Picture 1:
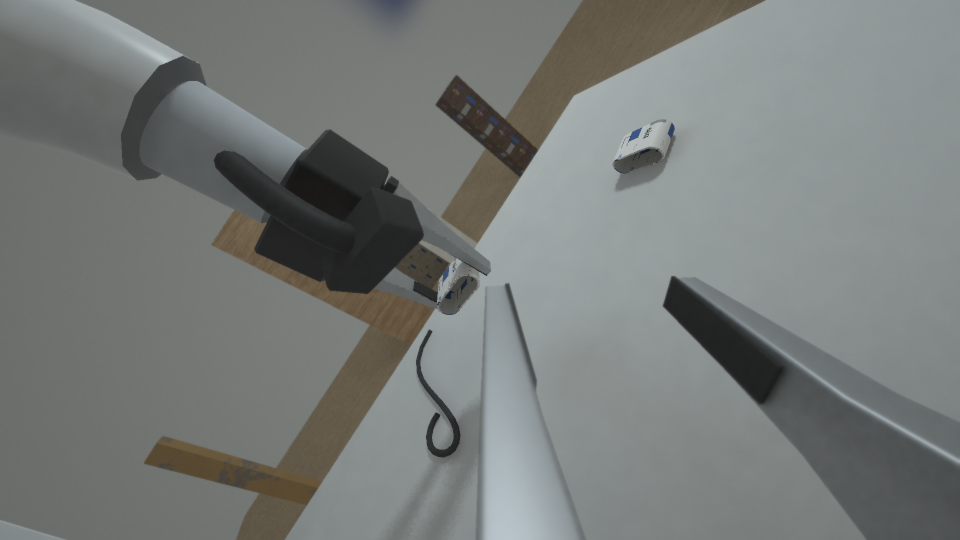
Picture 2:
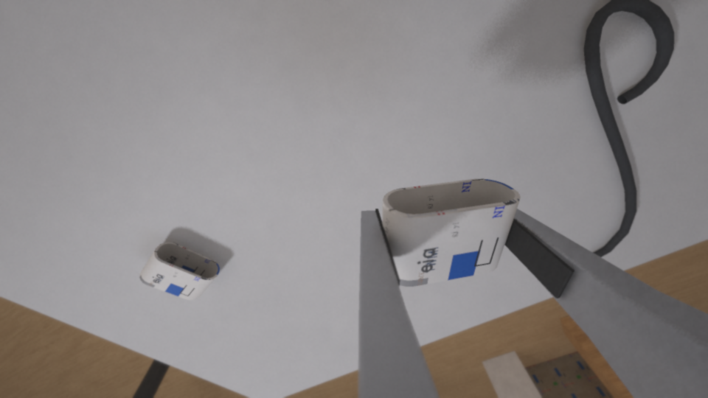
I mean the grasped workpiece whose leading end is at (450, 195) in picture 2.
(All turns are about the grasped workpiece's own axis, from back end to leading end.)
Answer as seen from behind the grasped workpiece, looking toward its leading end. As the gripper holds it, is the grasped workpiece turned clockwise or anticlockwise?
clockwise
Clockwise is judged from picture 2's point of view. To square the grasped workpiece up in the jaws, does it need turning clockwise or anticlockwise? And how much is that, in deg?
clockwise, 7 degrees
